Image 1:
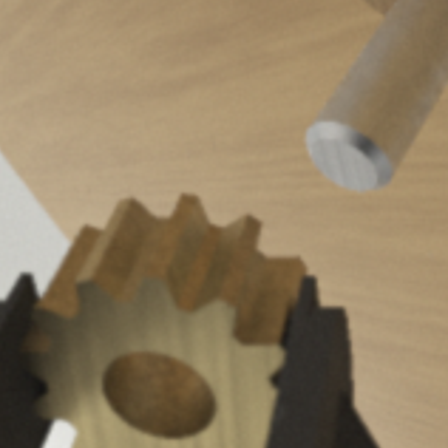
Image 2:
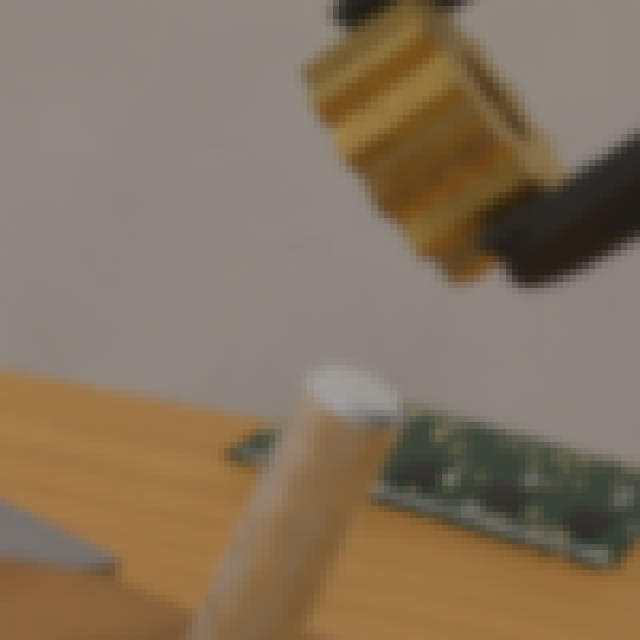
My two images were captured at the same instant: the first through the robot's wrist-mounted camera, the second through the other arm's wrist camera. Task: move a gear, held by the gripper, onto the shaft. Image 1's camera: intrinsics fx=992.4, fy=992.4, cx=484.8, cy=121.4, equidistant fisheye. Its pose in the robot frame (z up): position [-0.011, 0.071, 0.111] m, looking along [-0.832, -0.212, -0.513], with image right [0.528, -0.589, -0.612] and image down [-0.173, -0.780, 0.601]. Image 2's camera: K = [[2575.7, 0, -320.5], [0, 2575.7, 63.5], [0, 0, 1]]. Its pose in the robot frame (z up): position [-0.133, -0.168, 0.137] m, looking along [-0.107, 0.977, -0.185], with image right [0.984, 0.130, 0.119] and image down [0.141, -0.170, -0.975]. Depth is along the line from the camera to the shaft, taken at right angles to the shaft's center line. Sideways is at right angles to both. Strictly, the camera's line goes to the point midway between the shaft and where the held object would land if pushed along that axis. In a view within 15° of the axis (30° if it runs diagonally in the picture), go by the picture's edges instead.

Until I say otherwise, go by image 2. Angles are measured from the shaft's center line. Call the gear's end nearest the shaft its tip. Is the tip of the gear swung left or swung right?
It's swung left.

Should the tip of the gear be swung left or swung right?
It should be swung right.

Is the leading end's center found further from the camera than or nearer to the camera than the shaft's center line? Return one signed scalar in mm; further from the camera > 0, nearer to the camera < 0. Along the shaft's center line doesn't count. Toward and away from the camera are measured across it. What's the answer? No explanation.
2.2

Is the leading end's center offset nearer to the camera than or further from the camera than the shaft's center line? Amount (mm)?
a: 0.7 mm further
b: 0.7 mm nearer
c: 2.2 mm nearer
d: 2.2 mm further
d

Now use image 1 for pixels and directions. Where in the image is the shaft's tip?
(343, 165)

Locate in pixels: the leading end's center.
(190, 308)

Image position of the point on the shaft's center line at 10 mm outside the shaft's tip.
(292, 247)

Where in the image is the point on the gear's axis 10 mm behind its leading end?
(162, 384)

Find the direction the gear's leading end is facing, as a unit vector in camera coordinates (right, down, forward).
[-0.02, -0.46, 0.89]

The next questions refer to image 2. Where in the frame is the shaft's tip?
(360, 388)

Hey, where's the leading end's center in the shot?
(384, 173)

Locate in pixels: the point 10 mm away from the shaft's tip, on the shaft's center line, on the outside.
(405, 293)

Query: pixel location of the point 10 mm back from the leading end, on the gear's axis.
(481, 107)

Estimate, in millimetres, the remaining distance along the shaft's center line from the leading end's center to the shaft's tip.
18.5 mm

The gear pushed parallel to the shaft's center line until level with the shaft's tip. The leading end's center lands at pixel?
(303, 351)

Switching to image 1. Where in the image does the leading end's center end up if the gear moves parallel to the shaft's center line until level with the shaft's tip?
(289, 156)
